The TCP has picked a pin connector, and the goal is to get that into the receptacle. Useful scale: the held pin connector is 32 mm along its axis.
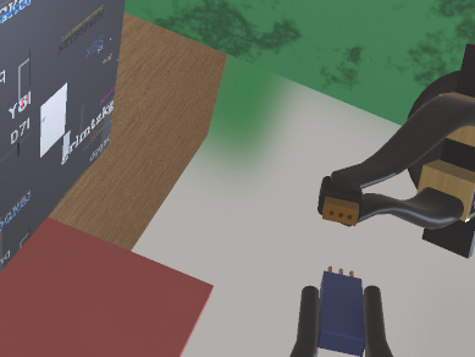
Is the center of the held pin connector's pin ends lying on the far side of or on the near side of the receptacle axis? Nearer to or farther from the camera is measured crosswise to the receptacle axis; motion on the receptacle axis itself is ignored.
Far side
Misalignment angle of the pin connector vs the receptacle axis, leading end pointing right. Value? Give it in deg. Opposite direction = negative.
0
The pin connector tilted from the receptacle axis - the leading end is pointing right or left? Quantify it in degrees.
0 deg
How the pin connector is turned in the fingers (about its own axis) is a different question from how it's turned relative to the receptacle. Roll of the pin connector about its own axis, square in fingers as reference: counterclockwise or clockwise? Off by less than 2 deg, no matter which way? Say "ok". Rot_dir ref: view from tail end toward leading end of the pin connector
Clockwise
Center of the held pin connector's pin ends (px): [340, 270]
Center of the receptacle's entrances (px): [340, 215]
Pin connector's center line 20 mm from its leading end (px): [341, 312]
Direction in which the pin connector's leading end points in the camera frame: [0.00, -0.13, 0.99]
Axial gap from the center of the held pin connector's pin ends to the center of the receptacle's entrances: 27.6 mm
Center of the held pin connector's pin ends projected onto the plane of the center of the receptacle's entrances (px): [340, 228]
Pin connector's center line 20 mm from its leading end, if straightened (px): [341, 312]
